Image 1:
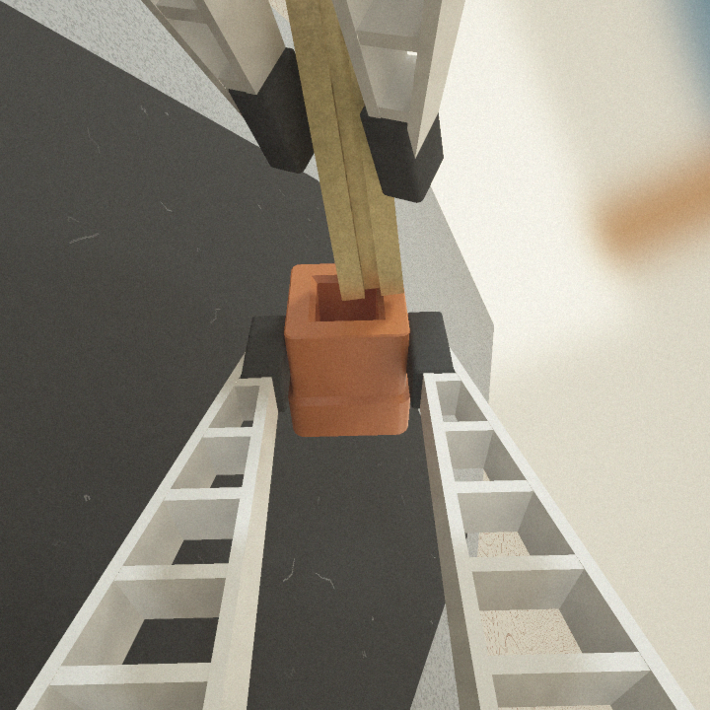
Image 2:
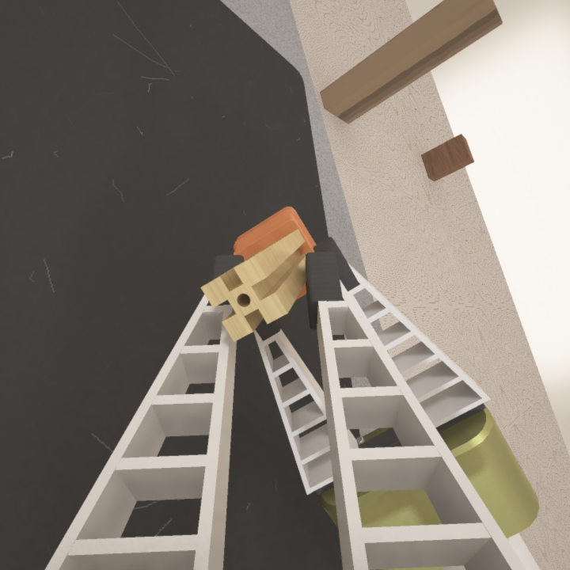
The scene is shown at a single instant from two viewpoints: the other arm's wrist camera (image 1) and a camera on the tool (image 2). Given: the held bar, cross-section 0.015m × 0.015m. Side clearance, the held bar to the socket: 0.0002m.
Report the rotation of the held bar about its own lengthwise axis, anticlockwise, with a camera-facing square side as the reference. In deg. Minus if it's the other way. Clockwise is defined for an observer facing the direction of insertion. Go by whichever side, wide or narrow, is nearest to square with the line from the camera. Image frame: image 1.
-3
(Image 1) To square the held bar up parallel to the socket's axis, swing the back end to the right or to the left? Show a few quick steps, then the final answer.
Leading end at [372, 282]
50 mm back along its center line: [339, 56]
If it were straight, that would be at [373, 61]
The difference has a component of 34.1 px to the left
At about 5.29 px/mm, that's 34.1 / 5.29 = 6.4 mm
Its back end leans asin(6.4 / 50) = 7° that way, so its leading end points to the right
Final answer: Right
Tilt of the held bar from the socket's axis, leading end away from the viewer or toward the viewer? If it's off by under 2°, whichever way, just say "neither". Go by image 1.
Toward
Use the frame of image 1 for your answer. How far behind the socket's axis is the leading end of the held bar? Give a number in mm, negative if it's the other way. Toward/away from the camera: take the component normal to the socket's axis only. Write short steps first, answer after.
Image 1: leading end at [372, 282], socket at [346, 296]
Image 2: leading end at [291, 255], socket at [280, 268]
Let g be the gap along the axis, d the offset away from image 1's camera, and s the offset to the right in image 1
s ≈ 6.6 mm
In image 1 it looks 3.4 mm out along the axis: 0.78 g + 0.62 d - 0.02 s = 3.4
In image 2 it looks -5.0 mm out along the axis: 0.24 g - 0.85 d - 0.48 s = -5.0
Solving: g = 2.3 mm, d = 2.8 mm
Final answer: 2.8
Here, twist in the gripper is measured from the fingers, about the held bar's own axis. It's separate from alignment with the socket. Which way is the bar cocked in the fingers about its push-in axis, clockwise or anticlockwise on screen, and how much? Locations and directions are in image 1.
anticlockwise, 29°
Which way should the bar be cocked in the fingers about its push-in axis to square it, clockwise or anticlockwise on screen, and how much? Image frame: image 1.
clockwise, 29°
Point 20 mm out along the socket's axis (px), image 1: [343, 225]
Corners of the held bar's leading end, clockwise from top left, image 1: [343, 271], [400, 264], [404, 293], [342, 300]
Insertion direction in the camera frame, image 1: [0.02, 0.71, 0.71]
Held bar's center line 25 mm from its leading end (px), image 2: [279, 266]
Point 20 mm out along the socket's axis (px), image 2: [281, 281]
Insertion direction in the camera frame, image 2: [-0.02, -0.28, 0.96]
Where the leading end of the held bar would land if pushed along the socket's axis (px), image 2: [291, 254]
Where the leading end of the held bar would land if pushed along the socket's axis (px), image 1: [372, 289]
